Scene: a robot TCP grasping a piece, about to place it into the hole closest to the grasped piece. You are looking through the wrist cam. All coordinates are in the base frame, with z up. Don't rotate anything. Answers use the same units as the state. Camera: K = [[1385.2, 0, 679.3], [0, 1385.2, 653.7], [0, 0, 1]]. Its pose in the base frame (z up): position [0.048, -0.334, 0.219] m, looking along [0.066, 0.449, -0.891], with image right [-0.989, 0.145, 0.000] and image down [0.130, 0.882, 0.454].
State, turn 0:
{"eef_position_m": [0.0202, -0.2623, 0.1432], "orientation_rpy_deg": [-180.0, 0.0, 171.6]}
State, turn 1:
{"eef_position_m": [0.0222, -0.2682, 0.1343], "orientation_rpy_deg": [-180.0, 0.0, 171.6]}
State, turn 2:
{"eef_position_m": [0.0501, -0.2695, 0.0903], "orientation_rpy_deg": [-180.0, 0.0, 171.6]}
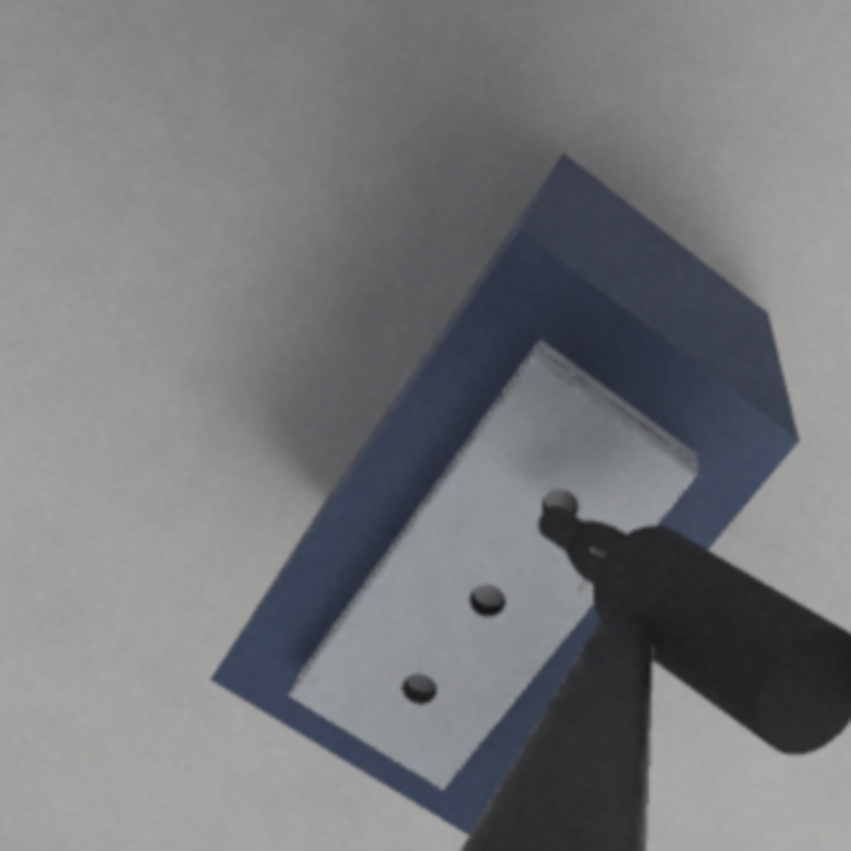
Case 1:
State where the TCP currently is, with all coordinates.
[0.0501, -0.2695, 0.0903]
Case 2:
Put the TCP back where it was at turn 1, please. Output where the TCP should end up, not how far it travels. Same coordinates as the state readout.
[0.0222, -0.2682, 0.1343]
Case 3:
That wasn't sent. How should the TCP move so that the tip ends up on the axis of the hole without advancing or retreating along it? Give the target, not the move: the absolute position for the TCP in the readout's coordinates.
[0.0505, -0.2673, 0.0903]
